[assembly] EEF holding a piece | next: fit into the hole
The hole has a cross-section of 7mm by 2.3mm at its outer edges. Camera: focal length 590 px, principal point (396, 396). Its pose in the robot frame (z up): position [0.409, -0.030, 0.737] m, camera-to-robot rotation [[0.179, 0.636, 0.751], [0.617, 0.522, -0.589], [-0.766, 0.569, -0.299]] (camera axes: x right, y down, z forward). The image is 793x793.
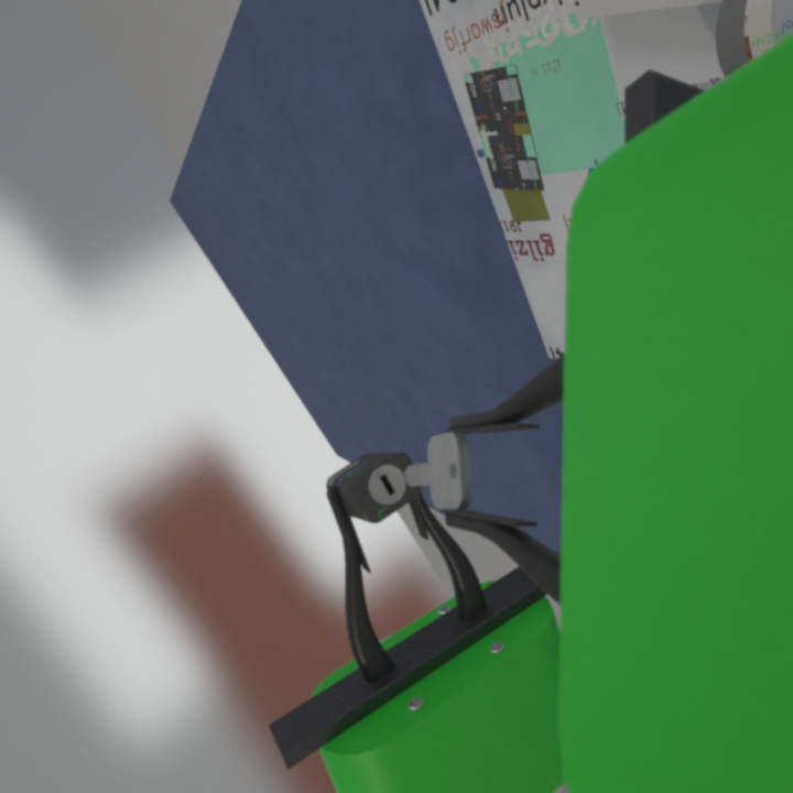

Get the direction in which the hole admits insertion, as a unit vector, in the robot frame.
[0.68, -0.73, 0.06]
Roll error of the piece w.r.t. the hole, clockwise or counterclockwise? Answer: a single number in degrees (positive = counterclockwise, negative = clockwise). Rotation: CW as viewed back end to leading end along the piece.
-29
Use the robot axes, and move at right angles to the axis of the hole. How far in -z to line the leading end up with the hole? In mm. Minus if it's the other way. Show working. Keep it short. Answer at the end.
Move down in the image ≈ 3.6 mm, along [0.50, 0.53, 0.68]
Move away from the camera ≈ -1.2 mm, along [0.53, 0.44, -0.73]
z: 3.6 × 0.68 + -1.2 × -0.73 = 3.3 mm
=> -3.3
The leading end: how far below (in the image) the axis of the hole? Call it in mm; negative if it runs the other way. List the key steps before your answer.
Leading end at (407, 475), hole at (387, 484)
Gap along the axis ≈ 12.9 mm
Pushed straight in, it lands at (392, 473)
Its miss has a component of 11.3 px up in the image
Scale that way ≈ 3.16 px/mm
Offset = 11.3 / 3.16 = 3.6 mm
=> -3.6
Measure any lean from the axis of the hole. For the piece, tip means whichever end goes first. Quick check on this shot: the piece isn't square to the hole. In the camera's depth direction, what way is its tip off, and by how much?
Away from the camera, 3°
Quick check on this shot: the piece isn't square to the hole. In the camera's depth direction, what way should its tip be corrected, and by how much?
Toward the camera, 3°
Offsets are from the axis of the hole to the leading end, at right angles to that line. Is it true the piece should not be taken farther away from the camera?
Yes
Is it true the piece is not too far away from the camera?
No
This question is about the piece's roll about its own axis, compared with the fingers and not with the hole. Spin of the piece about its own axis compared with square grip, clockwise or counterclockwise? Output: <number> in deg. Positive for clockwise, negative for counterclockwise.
-6
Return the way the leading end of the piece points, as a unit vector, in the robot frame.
[0.74, -0.67, 0.07]
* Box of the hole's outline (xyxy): [379, 473, 395, 496]
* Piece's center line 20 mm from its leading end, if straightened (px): (436, 477)
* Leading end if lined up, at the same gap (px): (402, 486)
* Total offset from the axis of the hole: 3.8 mm
